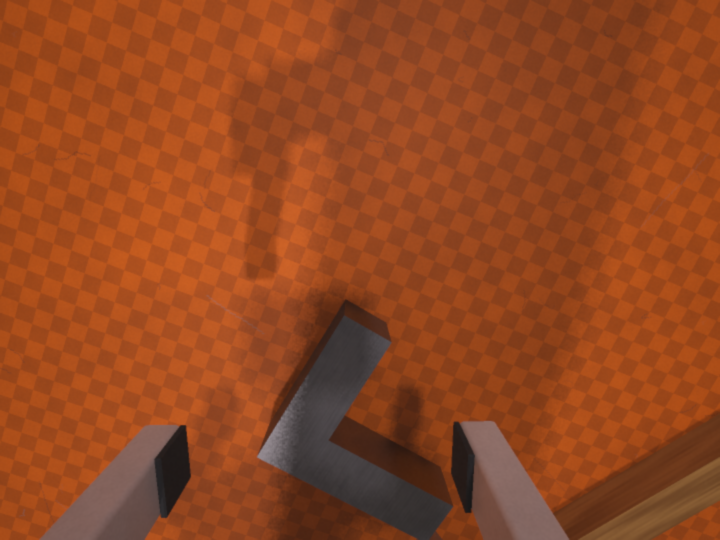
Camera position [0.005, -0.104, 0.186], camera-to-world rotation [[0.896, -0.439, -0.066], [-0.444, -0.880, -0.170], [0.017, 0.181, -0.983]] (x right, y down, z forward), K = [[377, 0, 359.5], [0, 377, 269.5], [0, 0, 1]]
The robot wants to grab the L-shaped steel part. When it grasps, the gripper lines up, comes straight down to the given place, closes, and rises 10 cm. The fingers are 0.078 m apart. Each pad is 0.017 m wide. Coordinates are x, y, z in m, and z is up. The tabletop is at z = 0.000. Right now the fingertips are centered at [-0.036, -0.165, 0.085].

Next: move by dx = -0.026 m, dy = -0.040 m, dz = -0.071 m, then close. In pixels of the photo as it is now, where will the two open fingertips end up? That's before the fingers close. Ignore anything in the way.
[245, 443] and [400, 441]

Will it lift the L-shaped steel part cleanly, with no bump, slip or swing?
Yes
